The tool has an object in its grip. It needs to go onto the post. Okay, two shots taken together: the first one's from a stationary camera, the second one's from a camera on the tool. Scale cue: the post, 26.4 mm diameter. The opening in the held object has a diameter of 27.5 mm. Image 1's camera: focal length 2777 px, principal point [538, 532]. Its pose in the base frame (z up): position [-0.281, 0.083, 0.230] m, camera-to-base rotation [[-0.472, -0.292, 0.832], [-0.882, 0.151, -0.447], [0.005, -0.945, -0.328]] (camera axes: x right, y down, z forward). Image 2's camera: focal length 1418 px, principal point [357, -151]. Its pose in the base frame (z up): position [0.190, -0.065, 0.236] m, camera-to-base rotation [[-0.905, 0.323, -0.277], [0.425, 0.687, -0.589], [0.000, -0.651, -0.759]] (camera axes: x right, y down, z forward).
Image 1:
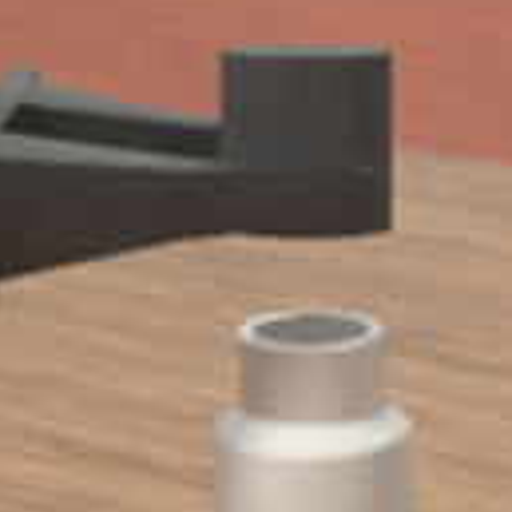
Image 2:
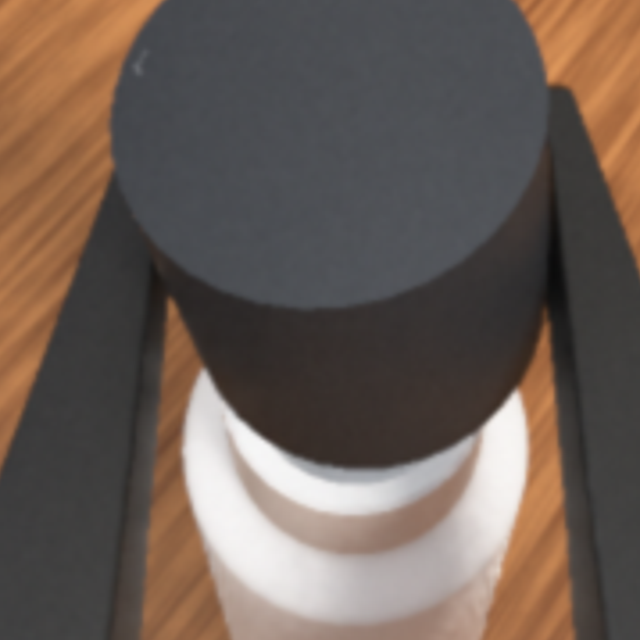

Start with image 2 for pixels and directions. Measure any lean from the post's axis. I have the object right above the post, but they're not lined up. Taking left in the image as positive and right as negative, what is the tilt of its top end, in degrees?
6°

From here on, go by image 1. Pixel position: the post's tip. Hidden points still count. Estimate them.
[311, 329]

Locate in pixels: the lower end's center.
[308, 228]

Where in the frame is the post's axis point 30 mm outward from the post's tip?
[307, 165]

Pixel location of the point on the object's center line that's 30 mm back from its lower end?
[305, 58]

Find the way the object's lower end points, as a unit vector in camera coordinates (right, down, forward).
[-0.01, 0.97, 0.24]

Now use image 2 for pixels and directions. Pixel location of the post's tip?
[355, 367]

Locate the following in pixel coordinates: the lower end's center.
[368, 286]

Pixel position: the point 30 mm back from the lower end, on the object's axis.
[329, 107]

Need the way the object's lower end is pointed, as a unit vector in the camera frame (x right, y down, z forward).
[0.10, 0.65, 0.75]

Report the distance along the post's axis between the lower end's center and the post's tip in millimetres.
19 mm

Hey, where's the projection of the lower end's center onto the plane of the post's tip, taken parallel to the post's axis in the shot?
[367, 368]

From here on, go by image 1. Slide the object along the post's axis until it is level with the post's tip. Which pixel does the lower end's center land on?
[310, 330]
